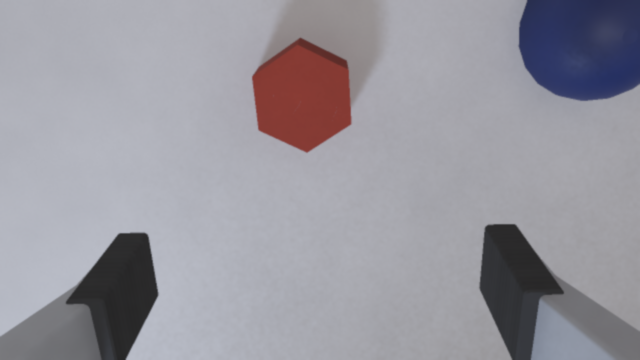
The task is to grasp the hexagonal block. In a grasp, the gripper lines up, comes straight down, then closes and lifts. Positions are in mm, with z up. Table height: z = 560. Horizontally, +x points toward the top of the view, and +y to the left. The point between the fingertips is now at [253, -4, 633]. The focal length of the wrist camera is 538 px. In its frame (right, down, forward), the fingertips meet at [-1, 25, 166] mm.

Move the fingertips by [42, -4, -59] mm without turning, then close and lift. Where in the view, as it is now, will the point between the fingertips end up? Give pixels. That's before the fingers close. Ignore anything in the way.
[328, 84]

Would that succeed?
Yes.

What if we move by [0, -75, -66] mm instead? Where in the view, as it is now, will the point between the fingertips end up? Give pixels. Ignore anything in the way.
[497, 182]

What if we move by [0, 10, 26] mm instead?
[276, 312]

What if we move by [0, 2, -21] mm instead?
[311, 230]

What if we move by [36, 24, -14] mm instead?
[238, 136]

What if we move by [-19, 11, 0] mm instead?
[283, 313]

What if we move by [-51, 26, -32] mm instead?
[254, 330]

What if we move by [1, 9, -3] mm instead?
[289, 252]

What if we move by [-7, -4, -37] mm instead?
[329, 228]
